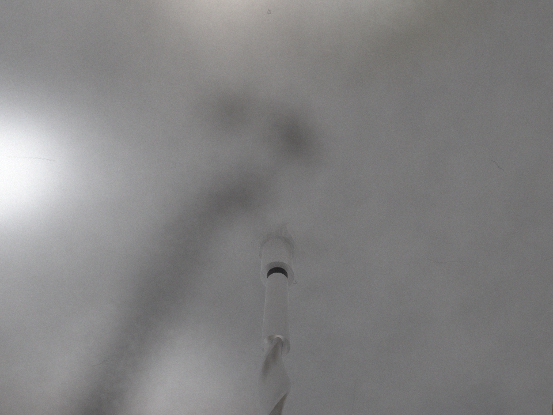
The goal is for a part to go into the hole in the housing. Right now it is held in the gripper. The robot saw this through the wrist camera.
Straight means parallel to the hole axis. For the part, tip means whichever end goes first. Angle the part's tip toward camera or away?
toward
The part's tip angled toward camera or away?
away
